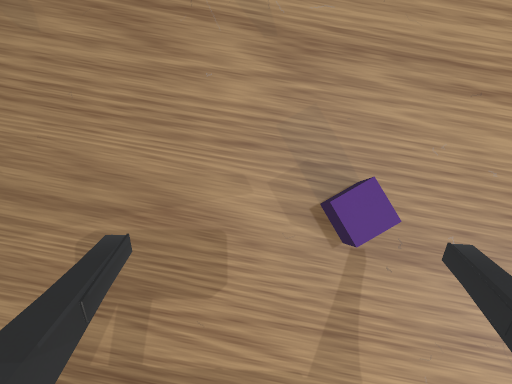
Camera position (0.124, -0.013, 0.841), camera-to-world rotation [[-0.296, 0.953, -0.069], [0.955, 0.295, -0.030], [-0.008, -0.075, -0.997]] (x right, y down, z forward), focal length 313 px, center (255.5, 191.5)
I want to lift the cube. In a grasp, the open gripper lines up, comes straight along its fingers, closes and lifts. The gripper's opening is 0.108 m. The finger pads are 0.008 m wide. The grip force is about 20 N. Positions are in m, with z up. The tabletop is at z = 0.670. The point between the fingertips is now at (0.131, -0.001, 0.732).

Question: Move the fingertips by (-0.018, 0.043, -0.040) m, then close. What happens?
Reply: It slips out as the fingers close.

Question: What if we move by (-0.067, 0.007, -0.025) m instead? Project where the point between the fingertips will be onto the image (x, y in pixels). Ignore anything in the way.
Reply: (342, 99)

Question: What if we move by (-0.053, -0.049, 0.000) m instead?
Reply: (200, 64)
